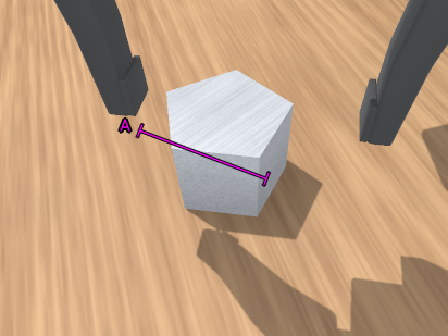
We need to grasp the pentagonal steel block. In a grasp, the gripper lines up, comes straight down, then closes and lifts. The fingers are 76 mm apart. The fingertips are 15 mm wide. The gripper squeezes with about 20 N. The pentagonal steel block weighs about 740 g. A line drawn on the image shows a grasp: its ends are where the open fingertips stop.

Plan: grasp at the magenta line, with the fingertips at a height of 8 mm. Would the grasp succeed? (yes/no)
no
